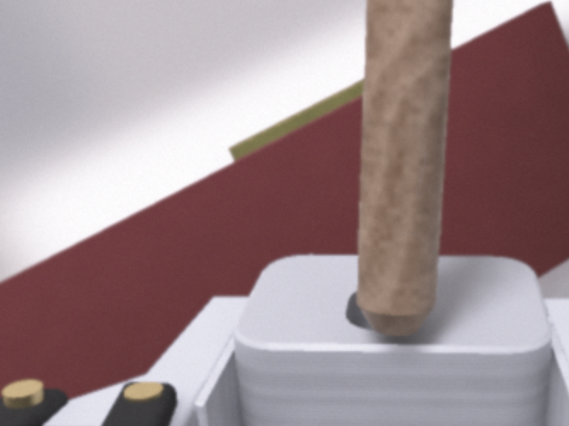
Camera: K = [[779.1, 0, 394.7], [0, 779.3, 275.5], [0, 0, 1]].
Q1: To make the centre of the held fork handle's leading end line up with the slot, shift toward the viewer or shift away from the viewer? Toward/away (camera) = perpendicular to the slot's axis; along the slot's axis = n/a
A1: Away

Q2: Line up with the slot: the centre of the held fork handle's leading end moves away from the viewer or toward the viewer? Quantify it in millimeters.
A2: Away, 9.0 mm

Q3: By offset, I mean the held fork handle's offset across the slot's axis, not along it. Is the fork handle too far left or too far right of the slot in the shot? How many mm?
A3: Right, 1.3 mm

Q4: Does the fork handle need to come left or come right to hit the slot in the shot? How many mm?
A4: Left, 1.3 mm

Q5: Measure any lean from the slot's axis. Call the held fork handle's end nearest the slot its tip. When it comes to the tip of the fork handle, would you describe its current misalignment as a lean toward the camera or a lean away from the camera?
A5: Toward

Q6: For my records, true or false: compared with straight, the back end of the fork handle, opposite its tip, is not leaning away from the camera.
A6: False

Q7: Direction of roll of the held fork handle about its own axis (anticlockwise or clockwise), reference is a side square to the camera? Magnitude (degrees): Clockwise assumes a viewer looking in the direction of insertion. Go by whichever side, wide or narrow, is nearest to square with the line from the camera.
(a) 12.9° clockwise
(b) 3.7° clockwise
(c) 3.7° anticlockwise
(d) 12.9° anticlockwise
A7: b

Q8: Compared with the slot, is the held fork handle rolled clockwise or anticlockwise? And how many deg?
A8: Clockwise, 2.0°

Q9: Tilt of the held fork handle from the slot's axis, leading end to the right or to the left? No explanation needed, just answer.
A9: Left

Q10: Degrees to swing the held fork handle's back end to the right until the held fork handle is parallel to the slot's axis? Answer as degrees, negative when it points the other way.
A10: -3.1

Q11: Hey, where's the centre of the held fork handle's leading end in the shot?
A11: [396, 324]

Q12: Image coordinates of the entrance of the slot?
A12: [386, 306]

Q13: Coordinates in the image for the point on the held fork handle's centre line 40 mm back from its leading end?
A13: [409, 26]

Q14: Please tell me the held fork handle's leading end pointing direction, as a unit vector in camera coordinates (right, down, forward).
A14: [-0.04, 0.96, 0.27]

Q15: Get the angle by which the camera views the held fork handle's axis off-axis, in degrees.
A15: 70.6°

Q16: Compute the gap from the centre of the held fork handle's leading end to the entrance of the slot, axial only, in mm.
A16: 1.4 mm

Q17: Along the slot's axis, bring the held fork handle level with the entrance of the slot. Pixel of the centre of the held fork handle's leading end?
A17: [396, 333]

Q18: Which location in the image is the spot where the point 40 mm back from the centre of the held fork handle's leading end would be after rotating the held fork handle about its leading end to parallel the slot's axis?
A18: [393, 27]
